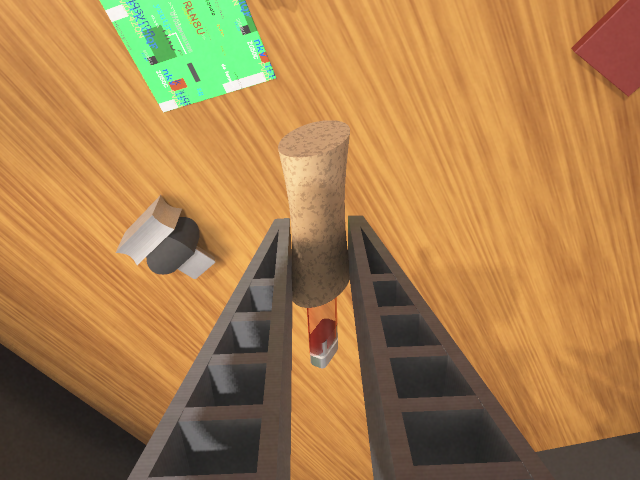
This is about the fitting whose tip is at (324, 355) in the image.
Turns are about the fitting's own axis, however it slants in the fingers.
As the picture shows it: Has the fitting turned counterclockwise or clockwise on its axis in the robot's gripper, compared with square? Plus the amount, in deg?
clockwise, 30 degrees
